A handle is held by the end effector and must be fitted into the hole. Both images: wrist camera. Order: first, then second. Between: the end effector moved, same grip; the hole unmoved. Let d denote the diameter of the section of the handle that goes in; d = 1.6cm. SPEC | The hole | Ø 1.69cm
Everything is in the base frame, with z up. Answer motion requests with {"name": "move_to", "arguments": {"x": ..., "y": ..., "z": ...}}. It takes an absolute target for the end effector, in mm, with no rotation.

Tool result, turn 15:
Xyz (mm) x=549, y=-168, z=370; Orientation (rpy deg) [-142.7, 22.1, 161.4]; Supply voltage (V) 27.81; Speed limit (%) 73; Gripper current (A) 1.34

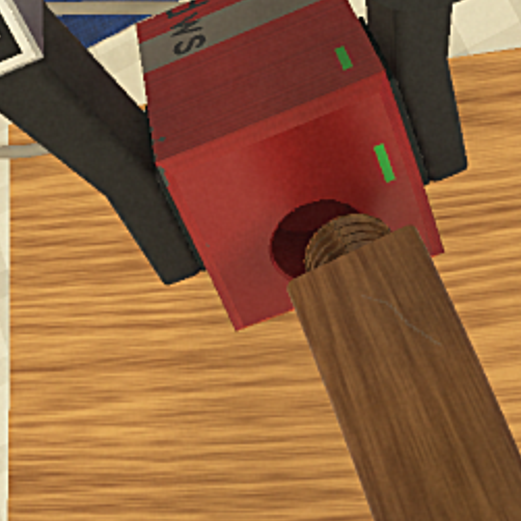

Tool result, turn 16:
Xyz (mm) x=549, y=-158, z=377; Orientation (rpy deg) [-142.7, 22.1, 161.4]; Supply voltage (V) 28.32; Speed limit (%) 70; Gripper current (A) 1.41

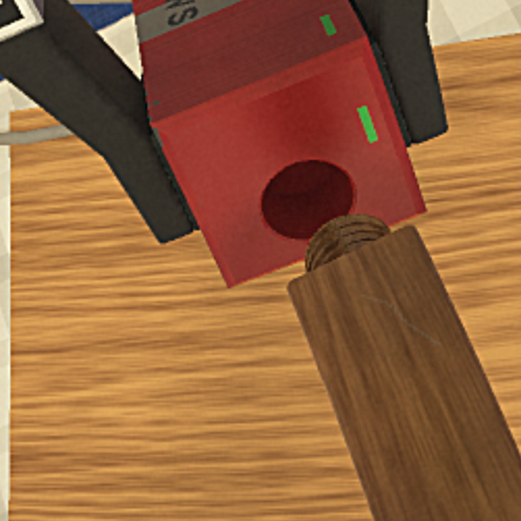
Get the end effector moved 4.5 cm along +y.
{"name": "move_to", "arguments": {"x": 549, "y": -113, "z": 377}}
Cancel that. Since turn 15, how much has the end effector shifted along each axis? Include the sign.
x=0, y=10, z=7
